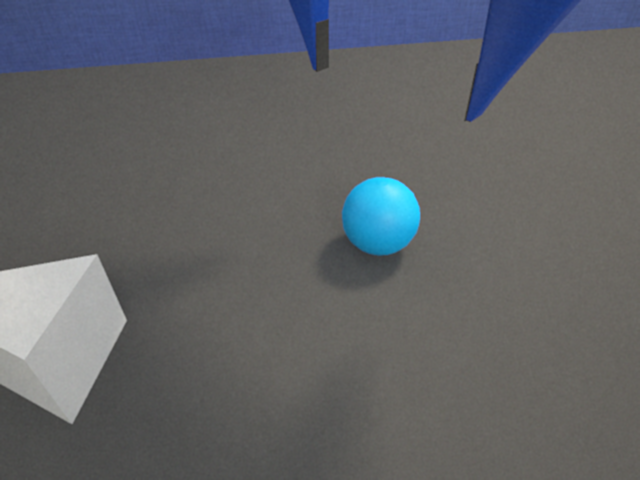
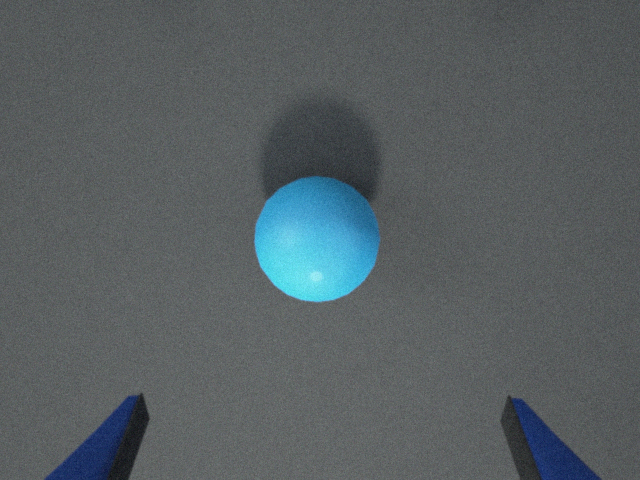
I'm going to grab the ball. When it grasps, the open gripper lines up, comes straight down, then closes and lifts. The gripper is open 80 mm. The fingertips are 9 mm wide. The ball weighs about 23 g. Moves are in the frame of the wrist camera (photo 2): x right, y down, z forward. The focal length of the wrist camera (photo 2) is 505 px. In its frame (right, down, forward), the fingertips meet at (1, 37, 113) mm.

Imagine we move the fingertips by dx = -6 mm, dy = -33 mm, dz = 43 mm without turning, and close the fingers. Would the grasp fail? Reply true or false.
true

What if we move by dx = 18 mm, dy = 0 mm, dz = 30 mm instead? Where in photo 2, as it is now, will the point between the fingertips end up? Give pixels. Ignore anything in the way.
(385, 372)

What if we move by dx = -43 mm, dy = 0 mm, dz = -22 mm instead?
(84, 448)

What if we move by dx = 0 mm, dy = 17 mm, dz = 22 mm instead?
(323, 444)

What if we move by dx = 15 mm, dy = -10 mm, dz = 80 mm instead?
(361, 312)

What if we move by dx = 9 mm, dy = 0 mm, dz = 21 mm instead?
(356, 381)

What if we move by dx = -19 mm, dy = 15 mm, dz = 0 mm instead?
(238, 473)

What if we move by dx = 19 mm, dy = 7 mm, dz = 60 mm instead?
(377, 368)
